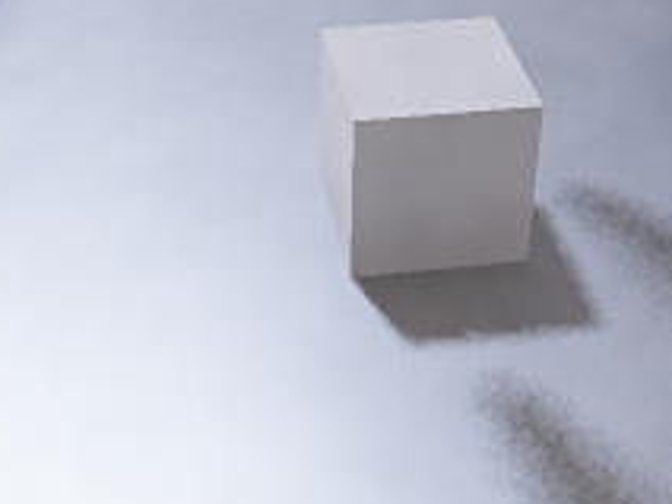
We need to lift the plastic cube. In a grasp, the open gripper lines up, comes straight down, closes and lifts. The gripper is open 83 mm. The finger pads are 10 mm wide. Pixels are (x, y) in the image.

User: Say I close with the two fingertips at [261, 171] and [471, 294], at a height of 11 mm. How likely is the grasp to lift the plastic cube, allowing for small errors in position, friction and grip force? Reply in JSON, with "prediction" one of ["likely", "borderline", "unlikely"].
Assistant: {"prediction": "unlikely"}
